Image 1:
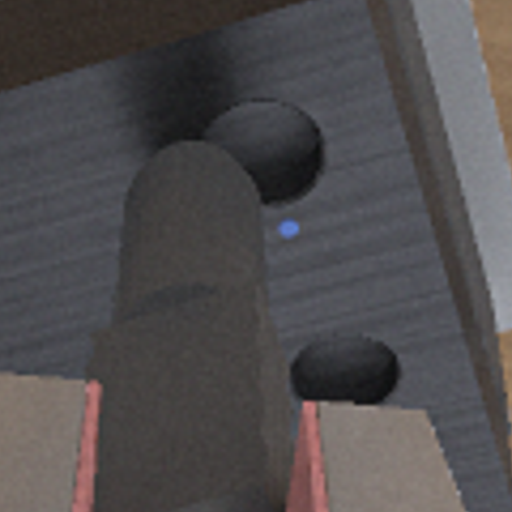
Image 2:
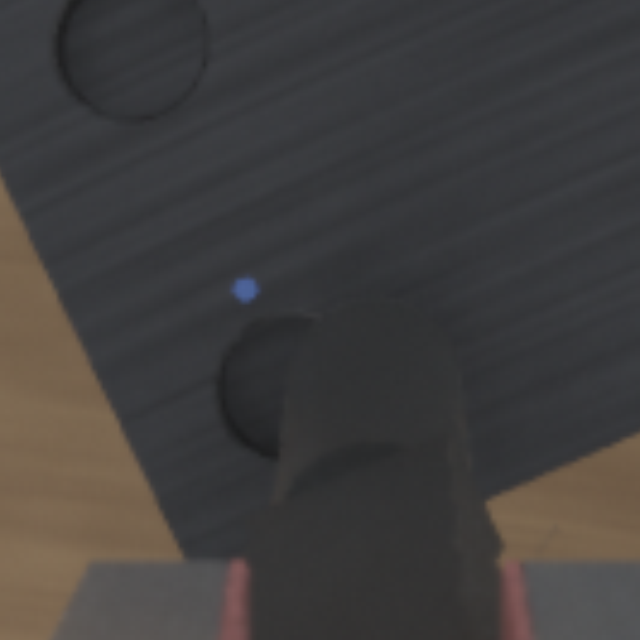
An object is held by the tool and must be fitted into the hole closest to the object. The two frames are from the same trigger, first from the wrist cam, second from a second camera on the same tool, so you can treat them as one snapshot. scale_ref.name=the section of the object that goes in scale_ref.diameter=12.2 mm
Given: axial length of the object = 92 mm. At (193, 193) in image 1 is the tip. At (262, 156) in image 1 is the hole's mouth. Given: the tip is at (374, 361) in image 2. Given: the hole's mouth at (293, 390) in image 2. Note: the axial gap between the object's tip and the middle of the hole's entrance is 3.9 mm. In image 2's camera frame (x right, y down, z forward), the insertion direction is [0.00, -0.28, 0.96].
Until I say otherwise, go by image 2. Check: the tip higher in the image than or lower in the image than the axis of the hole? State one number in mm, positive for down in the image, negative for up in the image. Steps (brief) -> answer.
Tip at (374, 361), hole at (293, 390)
Gap along the axis ≈ 3.9 mm
Pushed straight in, it lands at (374, 357)
Its miss has a component of 32.3 px up in the image
Scale that way ≈ 11.33 px/mm
Offset = 32.3 / 11.33 = 2.9 mm
Final answer: -2.9

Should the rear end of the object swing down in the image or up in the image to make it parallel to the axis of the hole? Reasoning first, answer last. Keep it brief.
Tip at (374, 361)
30 mm back along its center line: (374, 496)
If it were straight, that would be at (374, 398)
The difference has a component of 99.6 px down in the image
At about 13.83 px/mm, that's 99.6 / 13.83 = 7.2 mm
Its rear end leans asin(7.2 / 30) = 14° that way, so its tip points up in the image
Final answer: up
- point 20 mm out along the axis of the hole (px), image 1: (262, 274)
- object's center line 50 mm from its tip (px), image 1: (188, 430)
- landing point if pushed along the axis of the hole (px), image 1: (194, 172)

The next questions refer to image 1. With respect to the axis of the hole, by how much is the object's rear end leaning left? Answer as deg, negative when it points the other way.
-1

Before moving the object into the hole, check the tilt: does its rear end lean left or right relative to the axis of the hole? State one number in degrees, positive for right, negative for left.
1
